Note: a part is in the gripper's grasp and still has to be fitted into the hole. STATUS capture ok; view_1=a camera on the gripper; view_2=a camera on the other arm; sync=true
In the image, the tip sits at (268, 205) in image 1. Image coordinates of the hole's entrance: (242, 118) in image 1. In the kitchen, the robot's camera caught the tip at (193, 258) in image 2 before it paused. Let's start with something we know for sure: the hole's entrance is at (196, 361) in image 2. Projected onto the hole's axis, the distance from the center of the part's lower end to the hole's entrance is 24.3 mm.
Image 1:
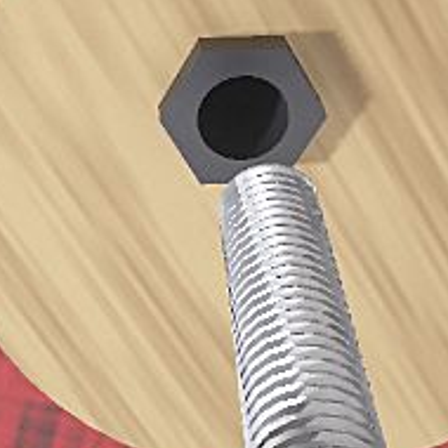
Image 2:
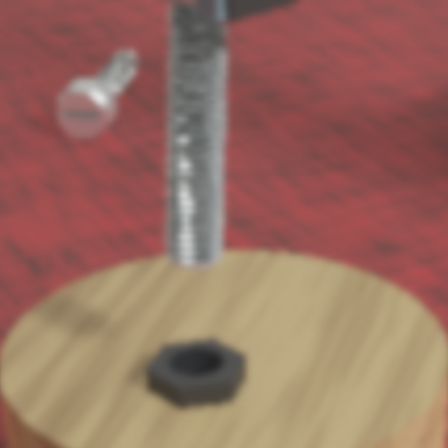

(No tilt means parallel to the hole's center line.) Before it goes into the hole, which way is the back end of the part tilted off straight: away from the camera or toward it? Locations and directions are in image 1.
The back end is tilted 3° away from the camera.

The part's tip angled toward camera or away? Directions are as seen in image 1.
toward

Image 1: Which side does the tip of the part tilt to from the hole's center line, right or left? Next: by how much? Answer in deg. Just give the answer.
right, 1°

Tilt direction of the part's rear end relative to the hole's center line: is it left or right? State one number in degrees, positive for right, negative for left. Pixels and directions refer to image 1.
-1

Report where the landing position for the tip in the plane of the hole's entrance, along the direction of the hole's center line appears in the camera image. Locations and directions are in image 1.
(249, 126)

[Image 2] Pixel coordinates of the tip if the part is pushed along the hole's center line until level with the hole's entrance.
(198, 358)

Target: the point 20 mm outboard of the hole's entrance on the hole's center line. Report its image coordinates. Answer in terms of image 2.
(193, 279)

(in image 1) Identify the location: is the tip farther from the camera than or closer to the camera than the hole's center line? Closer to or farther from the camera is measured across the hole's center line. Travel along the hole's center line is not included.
farther

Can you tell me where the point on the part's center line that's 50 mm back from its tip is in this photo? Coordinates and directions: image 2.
(197, 25)

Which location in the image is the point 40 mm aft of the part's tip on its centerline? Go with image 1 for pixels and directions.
(311, 430)
